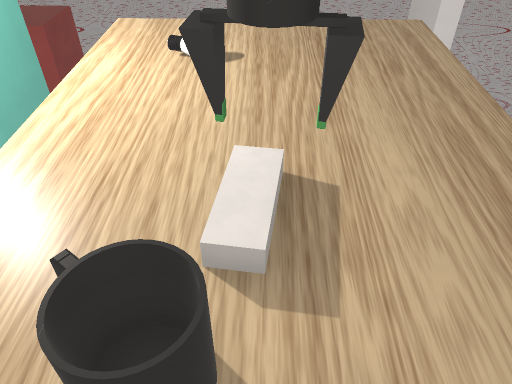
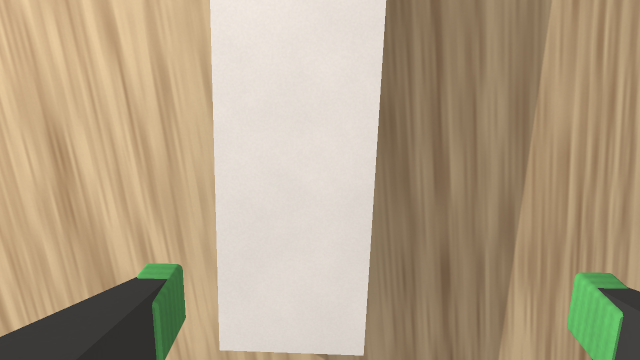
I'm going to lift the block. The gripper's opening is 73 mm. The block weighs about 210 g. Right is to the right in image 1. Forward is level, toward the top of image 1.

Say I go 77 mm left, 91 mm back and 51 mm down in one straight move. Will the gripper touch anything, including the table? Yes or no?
No
